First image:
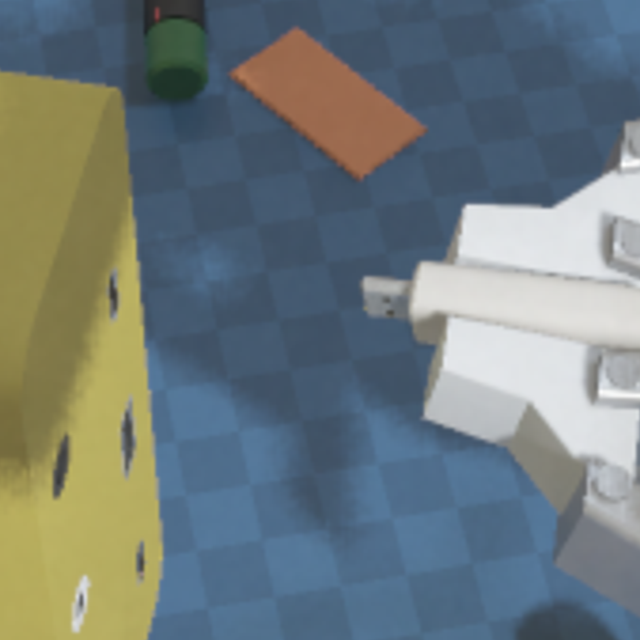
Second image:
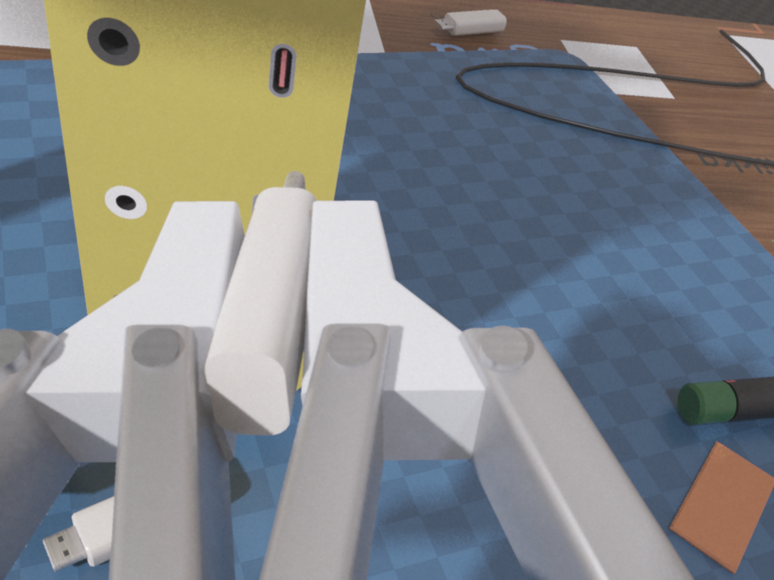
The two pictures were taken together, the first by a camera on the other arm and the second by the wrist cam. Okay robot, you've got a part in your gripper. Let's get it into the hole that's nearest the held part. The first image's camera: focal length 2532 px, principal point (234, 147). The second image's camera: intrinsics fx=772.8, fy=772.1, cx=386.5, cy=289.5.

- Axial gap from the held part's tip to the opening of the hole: 33.0 mm

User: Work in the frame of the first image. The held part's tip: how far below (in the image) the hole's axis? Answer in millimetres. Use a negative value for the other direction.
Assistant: -5.2
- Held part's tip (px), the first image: (365, 295)
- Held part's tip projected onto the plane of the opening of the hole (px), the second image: (318, 74)
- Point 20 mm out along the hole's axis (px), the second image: (265, 139)
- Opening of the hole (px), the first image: (113, 295)
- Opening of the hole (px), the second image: (282, 71)

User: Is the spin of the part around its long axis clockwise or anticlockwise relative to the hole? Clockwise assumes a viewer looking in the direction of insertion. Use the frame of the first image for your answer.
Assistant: Anticlockwise

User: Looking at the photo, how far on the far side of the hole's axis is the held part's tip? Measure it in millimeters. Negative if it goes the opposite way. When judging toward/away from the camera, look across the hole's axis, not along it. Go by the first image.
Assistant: 3.2

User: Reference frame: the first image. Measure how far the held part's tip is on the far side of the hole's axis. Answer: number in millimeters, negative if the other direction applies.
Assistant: 3.2

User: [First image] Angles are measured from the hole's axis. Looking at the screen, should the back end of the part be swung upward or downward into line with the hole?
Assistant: downward
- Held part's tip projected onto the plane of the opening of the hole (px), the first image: (124, 258)
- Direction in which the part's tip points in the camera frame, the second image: [0.04, -0.63, 0.78]
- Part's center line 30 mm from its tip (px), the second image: (260, 346)
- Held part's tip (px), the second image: (297, 196)
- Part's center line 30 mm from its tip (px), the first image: (591, 322)

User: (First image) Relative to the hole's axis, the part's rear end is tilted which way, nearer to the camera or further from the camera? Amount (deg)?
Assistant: Nearer, 5.6°

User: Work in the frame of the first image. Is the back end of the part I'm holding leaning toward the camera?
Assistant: Yes.
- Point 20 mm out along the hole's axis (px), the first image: (260, 318)

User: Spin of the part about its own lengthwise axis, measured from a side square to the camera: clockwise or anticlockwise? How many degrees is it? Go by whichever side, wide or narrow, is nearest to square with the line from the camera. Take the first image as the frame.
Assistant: Unclear from this view: somewhere between 32.0° clockwise and 4.0° clockwise. A closer look or another angle would help.
